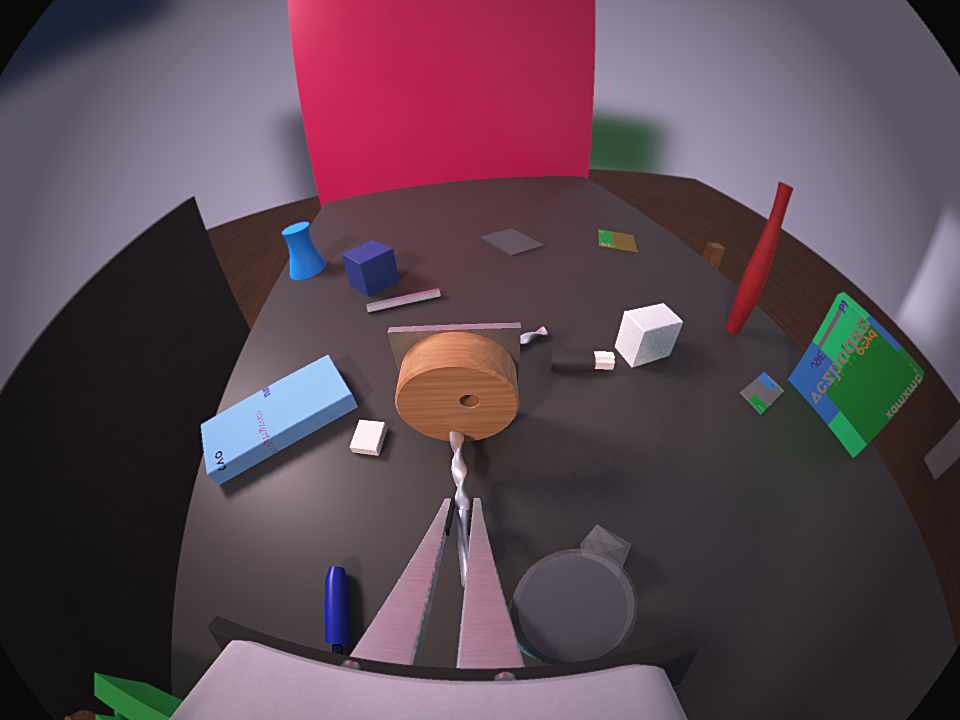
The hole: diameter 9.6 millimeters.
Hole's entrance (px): [469, 401]
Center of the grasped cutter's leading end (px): [456, 433]
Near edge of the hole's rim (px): [469, 395]
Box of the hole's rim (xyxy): [459, 395, 479, 407]
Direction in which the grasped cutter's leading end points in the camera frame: [-0.11, -0.68, 0.72]
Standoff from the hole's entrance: 0.5 mm
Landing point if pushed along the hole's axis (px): [456, 432]

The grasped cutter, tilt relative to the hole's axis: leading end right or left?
Left

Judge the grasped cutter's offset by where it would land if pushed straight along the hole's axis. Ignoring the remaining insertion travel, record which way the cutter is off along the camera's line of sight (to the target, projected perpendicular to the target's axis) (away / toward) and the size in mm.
Away, 27.9 mm

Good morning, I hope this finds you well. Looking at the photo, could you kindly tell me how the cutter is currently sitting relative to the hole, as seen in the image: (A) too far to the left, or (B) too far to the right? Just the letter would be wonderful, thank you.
A
